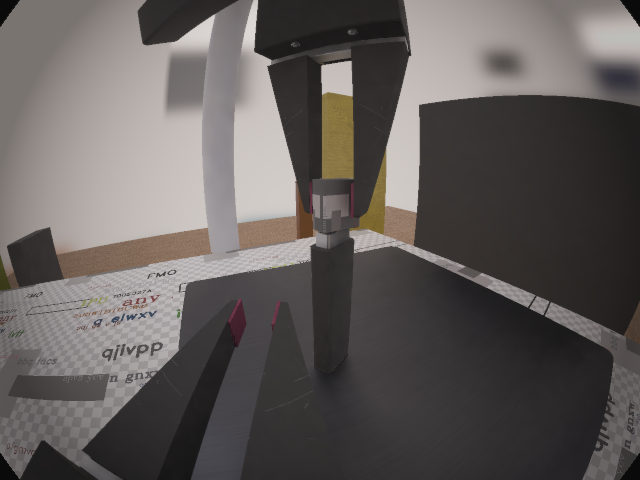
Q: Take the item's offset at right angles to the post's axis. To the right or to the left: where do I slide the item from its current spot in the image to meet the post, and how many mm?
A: To the left, 2 mm
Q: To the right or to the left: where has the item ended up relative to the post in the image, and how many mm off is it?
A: To the right, 2 mm
